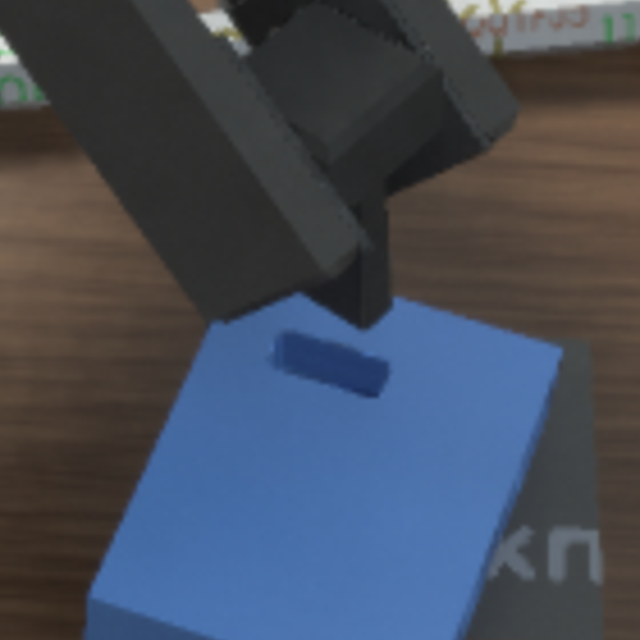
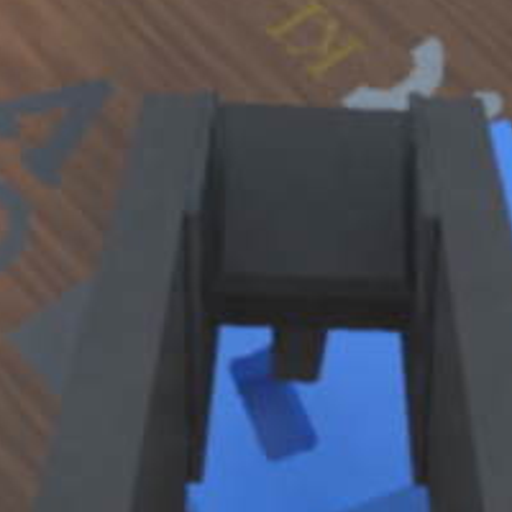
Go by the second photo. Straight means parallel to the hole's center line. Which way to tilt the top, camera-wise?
Away from the camera.
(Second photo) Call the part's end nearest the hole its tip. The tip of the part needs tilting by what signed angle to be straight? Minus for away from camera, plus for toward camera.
+8°
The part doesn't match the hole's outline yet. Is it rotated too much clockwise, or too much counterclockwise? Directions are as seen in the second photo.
It's rotated too much clockwise.
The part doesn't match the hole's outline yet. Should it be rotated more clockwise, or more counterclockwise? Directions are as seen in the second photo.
It should be rotated more counterclockwise.
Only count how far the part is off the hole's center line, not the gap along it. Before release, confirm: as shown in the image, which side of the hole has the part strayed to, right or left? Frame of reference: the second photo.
Right
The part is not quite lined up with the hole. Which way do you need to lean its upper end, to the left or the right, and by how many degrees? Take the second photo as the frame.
To the left, 3°
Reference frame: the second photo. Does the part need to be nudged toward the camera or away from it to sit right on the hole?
Toward it
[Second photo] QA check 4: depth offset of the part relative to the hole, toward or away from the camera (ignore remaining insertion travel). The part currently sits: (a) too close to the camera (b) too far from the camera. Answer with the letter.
b
